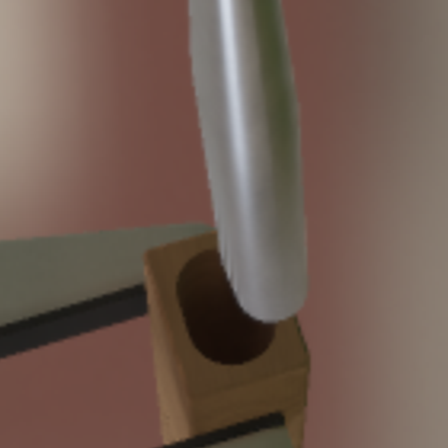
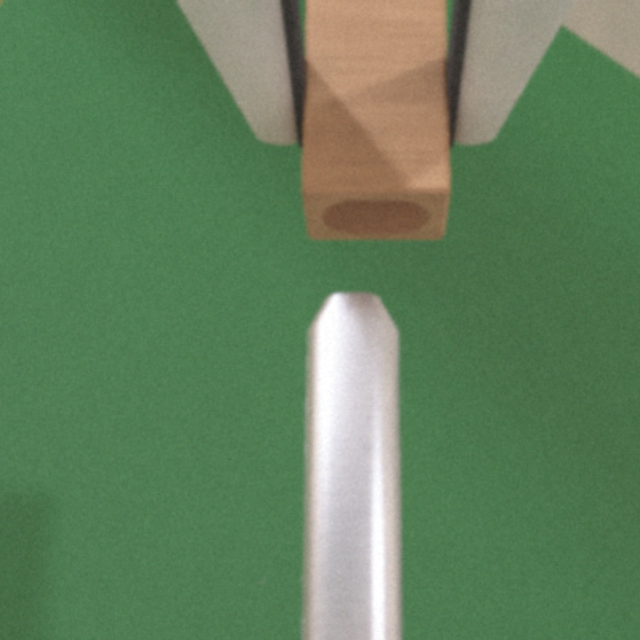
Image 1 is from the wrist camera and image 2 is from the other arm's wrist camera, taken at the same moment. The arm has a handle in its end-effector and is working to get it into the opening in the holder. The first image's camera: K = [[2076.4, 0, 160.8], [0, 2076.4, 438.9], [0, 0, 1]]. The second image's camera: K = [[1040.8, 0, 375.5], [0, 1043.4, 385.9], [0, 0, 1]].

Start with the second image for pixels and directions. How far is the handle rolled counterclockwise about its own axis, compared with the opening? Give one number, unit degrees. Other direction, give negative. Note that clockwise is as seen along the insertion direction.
3.7
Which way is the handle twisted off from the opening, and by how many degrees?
Counterclockwise, 3.7°
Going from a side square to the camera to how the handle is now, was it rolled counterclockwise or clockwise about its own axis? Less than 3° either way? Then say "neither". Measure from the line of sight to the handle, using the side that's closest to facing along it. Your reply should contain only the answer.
Counterclockwise
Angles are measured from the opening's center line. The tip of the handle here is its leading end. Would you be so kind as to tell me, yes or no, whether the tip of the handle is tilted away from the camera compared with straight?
Yes
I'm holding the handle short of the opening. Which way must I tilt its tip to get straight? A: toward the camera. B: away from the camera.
A
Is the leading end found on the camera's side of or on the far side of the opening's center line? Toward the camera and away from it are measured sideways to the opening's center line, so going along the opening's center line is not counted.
Far side
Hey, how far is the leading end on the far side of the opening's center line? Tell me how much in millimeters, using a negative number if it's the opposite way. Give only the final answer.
3
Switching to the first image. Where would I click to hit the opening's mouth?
(225, 306)
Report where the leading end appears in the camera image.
(266, 286)
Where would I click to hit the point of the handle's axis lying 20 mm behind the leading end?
(256, 193)
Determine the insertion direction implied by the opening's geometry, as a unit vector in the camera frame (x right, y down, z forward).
[0.04, 0.31, 0.95]
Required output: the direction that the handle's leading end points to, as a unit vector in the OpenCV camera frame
[0.09, 0.30, 0.95]
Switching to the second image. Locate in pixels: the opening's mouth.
(376, 217)
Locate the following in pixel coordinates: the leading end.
(352, 300)
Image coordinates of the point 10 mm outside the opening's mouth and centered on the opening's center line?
(376, 300)
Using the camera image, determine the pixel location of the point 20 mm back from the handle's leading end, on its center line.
(352, 473)
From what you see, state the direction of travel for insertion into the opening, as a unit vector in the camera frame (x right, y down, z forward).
[0.00, -0.95, 0.30]
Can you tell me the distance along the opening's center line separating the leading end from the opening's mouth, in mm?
9
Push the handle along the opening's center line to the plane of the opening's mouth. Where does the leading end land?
(353, 229)
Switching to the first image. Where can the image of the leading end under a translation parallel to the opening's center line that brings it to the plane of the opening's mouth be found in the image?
(264, 321)
